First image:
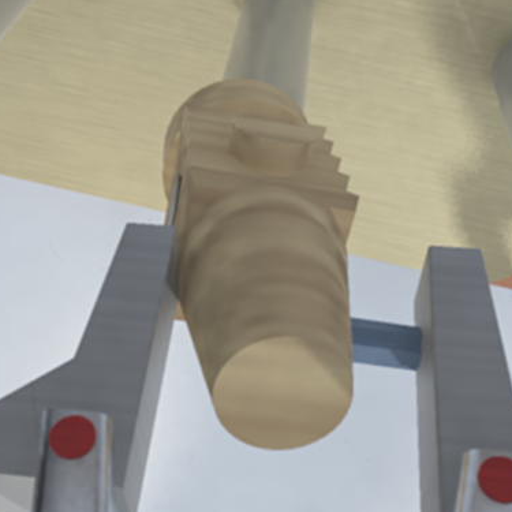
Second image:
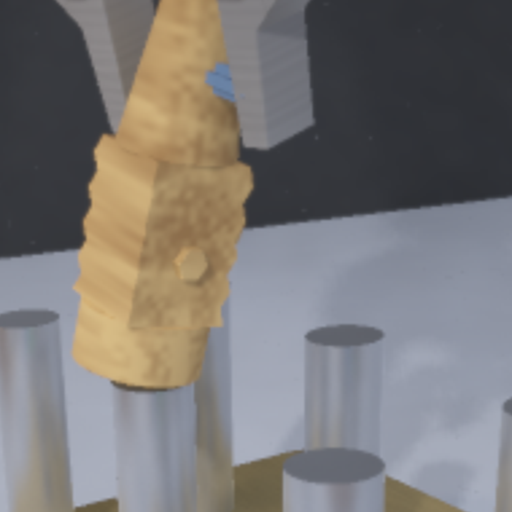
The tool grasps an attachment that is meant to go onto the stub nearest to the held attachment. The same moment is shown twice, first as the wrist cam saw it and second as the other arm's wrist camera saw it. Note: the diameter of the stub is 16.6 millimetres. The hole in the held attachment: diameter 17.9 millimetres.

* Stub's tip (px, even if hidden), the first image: (255, 134)
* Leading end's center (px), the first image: (238, 151)
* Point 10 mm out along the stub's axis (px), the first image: (250, 163)
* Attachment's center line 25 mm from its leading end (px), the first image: (249, 212)
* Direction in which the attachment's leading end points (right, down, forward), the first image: [-0.05, -0.49, 0.87]
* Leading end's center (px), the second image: (135, 364)
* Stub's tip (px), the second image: (152, 379)
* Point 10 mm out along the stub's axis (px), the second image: (149, 330)
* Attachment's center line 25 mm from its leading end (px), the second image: (159, 240)
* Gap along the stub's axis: 3 mm
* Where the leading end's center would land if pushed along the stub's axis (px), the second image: (136, 378)
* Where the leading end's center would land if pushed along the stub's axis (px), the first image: (240, 143)

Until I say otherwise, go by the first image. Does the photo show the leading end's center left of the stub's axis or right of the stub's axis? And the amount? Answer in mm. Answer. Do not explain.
2 mm left

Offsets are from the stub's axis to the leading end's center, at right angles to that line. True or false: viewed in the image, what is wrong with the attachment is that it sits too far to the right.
False

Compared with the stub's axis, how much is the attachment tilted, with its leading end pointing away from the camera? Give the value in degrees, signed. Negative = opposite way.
10

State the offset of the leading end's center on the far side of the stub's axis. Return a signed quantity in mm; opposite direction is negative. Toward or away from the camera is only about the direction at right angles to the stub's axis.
2

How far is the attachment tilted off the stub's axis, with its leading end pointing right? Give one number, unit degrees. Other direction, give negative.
-8

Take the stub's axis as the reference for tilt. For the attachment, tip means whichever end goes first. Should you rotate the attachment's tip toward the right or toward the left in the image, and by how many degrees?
Toward the right, 8°

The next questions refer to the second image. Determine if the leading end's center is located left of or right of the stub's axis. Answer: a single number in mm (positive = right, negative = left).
-3

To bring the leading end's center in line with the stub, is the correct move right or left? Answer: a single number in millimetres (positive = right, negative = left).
3
